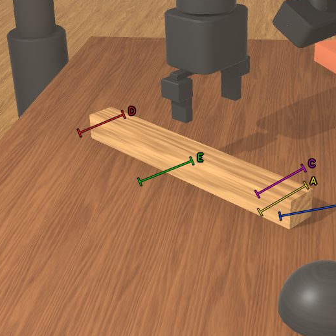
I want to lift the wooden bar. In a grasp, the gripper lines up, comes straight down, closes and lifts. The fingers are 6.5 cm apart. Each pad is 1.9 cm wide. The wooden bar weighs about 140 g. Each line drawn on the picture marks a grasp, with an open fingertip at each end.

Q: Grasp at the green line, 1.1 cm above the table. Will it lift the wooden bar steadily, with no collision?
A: No.
